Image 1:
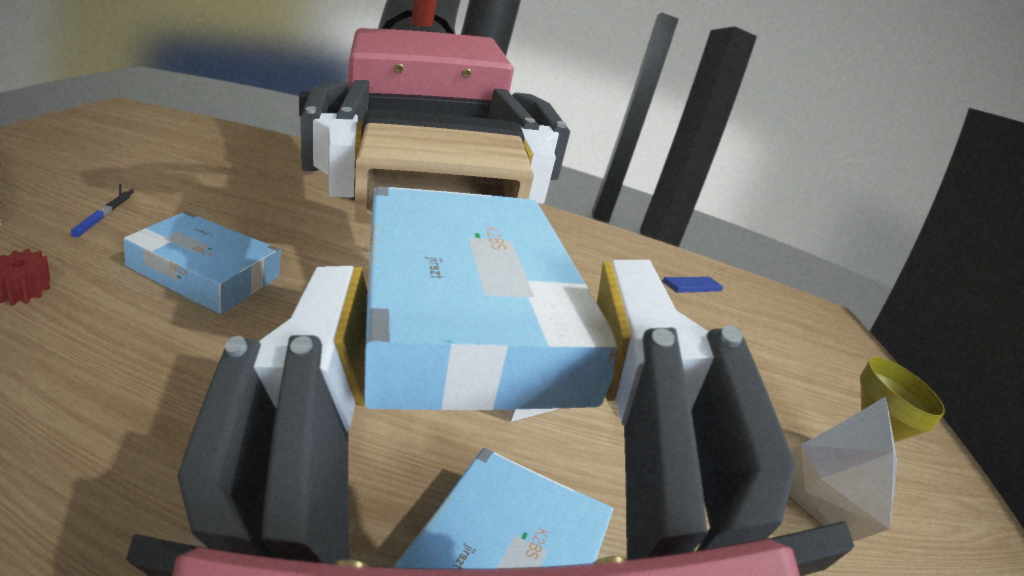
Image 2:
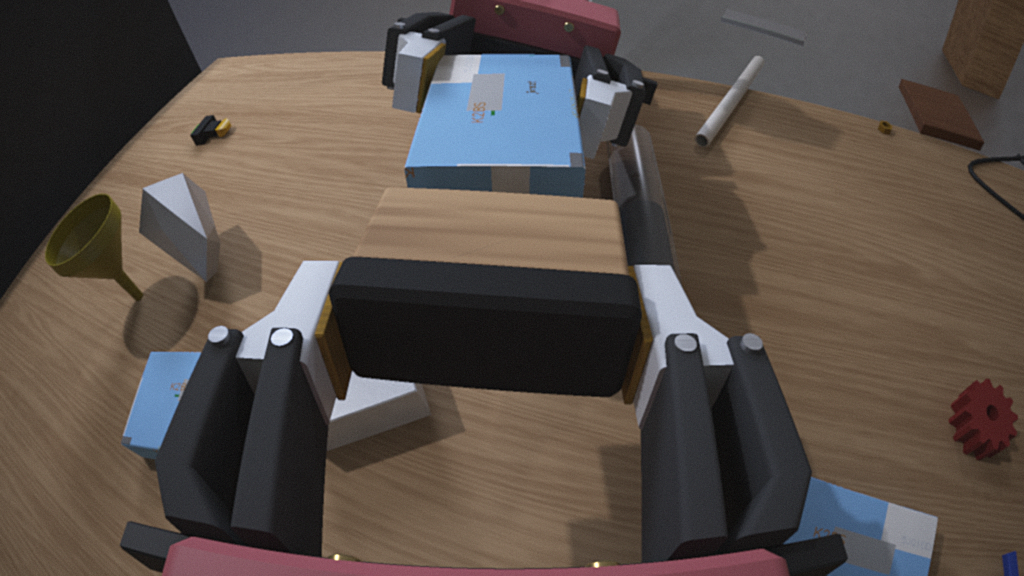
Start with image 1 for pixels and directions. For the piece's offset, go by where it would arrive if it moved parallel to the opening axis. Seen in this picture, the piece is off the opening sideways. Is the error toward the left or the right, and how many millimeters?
Toward the right, 3.5 mm

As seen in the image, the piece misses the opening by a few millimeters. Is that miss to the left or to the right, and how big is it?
To the right, 3.5 mm

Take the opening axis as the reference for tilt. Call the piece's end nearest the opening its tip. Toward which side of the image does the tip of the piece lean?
Left

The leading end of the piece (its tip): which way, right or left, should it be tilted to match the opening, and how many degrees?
Right, 4°

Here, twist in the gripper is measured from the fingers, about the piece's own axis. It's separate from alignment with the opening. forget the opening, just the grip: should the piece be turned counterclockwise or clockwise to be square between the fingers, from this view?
counterclockwise

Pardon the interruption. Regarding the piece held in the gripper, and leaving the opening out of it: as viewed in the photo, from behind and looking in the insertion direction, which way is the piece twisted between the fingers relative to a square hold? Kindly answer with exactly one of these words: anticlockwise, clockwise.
clockwise

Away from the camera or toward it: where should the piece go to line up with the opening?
Away from it

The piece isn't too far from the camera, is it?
No, it isn't.

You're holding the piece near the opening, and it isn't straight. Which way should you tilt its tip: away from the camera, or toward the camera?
toward

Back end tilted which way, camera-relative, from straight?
Toward the camera.

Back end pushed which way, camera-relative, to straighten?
Away from the camera.

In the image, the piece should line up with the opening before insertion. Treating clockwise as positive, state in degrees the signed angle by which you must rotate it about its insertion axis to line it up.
-2°

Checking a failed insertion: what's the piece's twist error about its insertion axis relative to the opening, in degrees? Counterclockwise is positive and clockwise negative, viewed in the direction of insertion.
-2°

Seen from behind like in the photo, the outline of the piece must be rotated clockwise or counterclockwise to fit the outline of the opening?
counterclockwise
